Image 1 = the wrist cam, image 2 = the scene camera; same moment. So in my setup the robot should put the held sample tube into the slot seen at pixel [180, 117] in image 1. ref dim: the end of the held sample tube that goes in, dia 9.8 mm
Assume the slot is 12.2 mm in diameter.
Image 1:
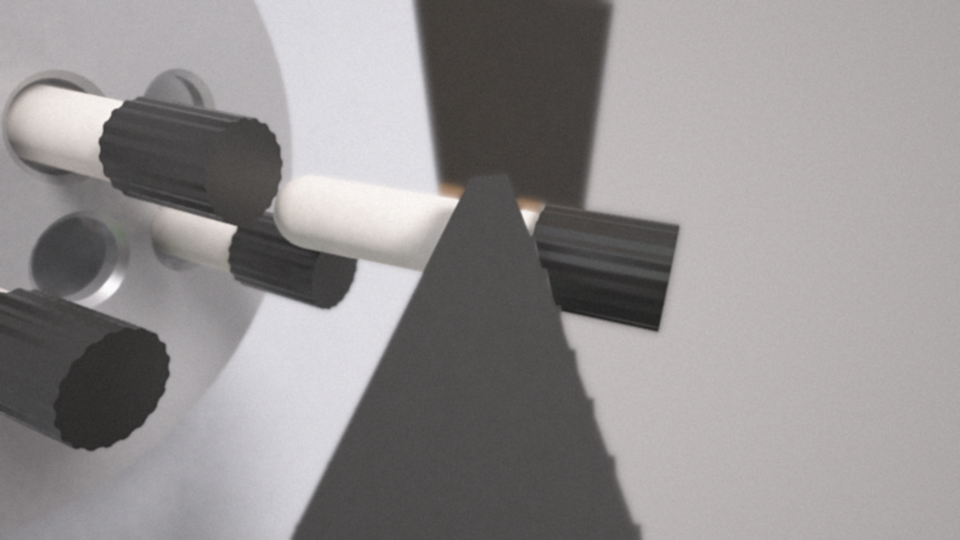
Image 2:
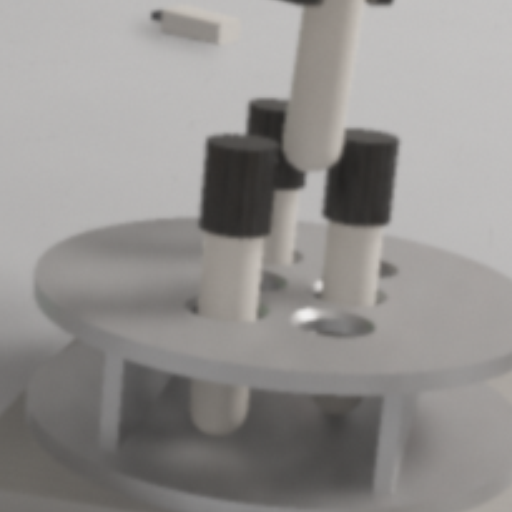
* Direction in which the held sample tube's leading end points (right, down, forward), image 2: [-0.15, 0.95, 0.27]
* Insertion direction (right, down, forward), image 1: [-0.92, -0.24, 0.30]
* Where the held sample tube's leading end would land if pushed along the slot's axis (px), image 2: (294, 306)

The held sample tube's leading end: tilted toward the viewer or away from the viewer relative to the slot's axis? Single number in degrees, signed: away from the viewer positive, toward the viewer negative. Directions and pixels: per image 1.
0

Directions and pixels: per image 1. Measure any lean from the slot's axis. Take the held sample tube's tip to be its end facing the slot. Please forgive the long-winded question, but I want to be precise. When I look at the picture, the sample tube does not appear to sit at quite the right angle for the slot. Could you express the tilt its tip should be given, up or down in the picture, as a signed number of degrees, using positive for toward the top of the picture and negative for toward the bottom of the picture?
+3°

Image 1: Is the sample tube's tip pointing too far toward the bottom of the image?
Yes
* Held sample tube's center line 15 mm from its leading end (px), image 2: (321, 83)
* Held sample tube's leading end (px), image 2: (308, 170)
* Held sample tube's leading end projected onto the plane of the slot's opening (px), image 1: (150, 173)
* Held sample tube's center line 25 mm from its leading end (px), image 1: (450, 238)
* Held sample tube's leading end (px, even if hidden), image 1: (282, 206)
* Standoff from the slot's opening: 24 mm
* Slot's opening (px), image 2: (333, 323)

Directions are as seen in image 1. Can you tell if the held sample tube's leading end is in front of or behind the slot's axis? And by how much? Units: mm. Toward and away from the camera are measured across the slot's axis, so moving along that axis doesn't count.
4 mm in front

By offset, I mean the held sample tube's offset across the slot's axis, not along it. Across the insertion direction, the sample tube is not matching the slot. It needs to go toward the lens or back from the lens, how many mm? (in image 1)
Back from the lens, 4 mm.
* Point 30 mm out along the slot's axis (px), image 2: (352, 148)

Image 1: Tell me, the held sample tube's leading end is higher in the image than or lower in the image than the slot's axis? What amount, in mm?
9 mm lower

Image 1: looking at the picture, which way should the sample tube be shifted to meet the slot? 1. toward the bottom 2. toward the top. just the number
2
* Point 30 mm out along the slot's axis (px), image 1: (347, 153)
